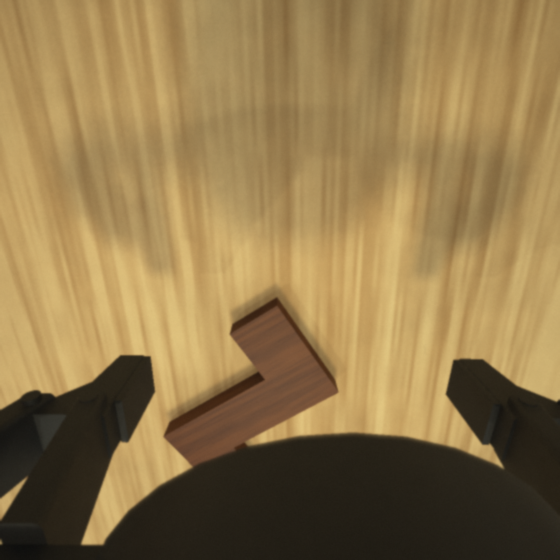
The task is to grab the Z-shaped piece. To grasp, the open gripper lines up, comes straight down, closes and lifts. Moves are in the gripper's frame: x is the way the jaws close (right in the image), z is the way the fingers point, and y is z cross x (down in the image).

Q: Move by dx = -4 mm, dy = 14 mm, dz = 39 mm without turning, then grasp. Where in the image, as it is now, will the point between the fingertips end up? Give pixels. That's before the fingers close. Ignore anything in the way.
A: [286, 350]

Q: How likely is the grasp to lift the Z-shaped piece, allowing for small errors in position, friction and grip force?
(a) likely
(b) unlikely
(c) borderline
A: a
